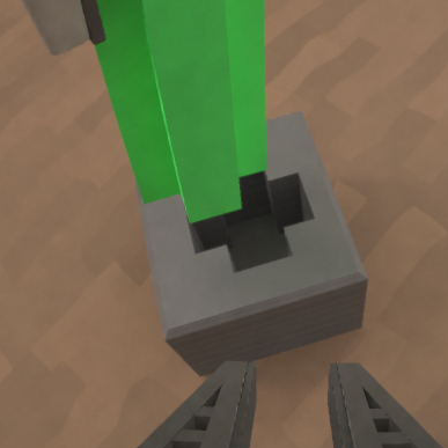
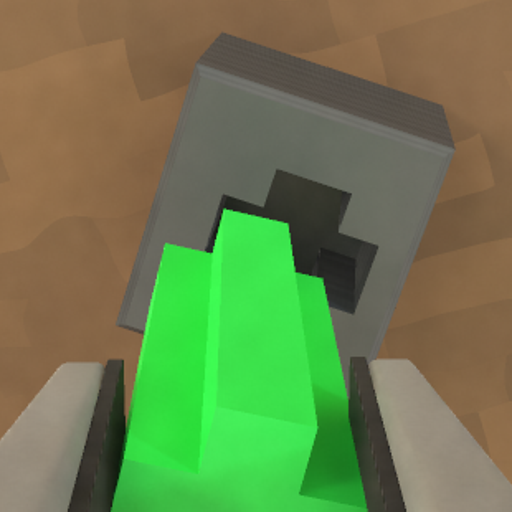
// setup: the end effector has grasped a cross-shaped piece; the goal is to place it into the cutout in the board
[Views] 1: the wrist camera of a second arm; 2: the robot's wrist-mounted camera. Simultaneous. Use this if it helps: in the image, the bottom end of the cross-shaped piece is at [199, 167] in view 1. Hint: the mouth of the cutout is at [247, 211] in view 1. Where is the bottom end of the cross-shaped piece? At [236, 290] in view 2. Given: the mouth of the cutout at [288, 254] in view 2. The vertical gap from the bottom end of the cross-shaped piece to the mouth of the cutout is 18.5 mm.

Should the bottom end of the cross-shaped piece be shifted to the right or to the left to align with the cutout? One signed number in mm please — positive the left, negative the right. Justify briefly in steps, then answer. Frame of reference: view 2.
Leading end at [236, 290], cutout at [288, 254]
Gap along the axis ≈ 18.5 mm
Pushed straight in, it lands at [251, 242]
Its miss has a component of 39.1 px to the left
Scale that way ≈ 6.58 px/mm
Offset = 39.1 / 6.58 = 5.9 mm
So: -5.9
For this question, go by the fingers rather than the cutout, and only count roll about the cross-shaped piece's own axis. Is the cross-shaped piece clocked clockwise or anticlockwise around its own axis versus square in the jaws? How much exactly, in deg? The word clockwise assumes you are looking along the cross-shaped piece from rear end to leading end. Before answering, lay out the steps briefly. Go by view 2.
Across its leading end, its midline runs from [157, 273] to [314, 308]
Square in the fingers, that would run from [155, 291] to [316, 290]
So it's rolled about 14° clockwise
So: Clockwise, 14°
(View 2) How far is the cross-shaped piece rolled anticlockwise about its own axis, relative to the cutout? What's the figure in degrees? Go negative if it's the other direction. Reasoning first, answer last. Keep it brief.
Across its leading end, its midline runs from [157, 273] to [314, 308]
Matched to the cutout, that would run from [159, 268] to [312, 312]
So it's rolled about 4° anticlockwise
So: 4
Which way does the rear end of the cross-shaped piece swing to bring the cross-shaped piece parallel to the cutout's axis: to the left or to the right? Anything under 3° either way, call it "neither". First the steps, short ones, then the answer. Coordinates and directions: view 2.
Leading end at [236, 290]
30 mm back along its center line: [236, 397]
If it were straight, that would be at [202, 400]
The difference has a component of 32.3 px to the right
At about 9.28 px/mm, that's 32.3 / 9.28 = 3.5 mm
Its rear end leans asin(3.5 / 30) = 7° that way, so its leading end points to the left
So: Left
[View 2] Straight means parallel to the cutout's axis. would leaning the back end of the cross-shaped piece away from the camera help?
yes
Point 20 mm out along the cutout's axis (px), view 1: [231, 152]
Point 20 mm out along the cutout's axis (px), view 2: [277, 308]
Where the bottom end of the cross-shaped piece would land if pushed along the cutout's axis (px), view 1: [219, 220]
